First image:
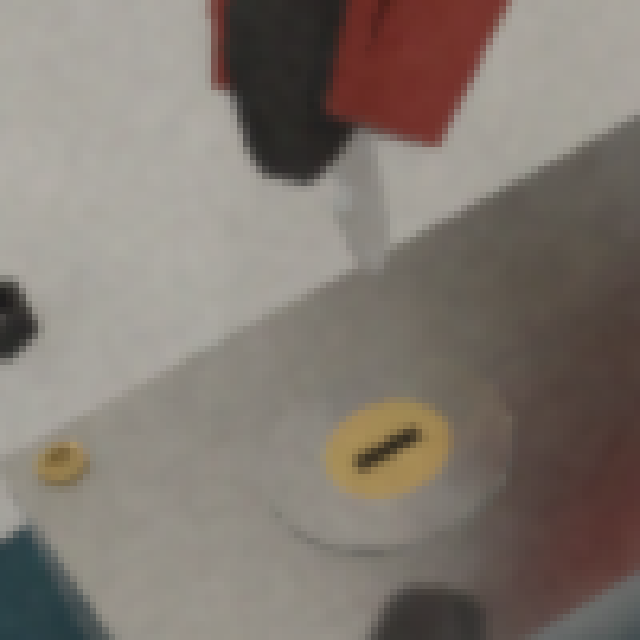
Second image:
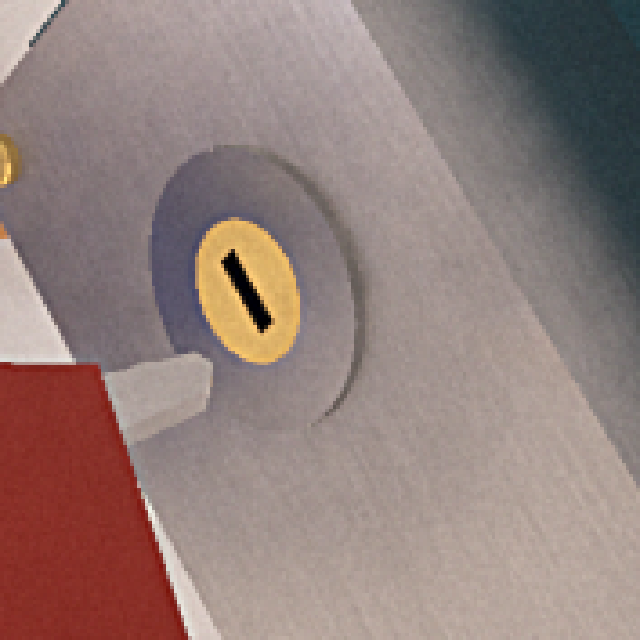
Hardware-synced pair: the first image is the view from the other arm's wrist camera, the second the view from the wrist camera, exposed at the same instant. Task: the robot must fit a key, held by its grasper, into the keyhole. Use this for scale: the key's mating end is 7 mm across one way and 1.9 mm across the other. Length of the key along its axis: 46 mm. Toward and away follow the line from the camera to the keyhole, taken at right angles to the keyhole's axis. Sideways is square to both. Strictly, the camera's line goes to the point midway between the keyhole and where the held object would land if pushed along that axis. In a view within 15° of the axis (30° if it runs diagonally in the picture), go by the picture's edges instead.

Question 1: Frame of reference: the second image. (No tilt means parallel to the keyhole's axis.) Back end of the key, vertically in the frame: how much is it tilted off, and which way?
4°, down
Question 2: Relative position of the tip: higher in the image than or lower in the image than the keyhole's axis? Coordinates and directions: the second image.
lower
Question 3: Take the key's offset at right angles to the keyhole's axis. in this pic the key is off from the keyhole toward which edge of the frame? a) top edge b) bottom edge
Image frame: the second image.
b
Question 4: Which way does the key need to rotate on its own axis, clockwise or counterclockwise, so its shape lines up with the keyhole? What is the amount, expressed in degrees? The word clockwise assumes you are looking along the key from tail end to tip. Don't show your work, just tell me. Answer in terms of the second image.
clockwise, 37°
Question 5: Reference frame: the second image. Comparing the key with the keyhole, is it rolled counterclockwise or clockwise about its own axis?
counterclockwise
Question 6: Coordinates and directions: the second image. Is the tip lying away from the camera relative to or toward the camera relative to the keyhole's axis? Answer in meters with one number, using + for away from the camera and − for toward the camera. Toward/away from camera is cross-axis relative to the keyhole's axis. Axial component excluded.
-0.010
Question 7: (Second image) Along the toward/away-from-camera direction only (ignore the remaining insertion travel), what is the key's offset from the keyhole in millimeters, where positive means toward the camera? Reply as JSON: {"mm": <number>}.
{"mm": 10}
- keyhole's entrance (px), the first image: (387, 448)
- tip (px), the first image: (373, 265)
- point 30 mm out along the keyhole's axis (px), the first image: (317, 245)
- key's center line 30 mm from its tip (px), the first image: (319, 37)
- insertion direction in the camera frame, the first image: [0.08, 0.64, 0.77]
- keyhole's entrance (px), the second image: (247, 291)
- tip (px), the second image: (203, 367)
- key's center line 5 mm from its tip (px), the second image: (157, 388)
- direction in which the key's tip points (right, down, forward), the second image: [0.78, -0.32, 0.54]
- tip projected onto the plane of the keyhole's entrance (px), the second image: (340, 317)
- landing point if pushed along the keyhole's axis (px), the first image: (406, 367)
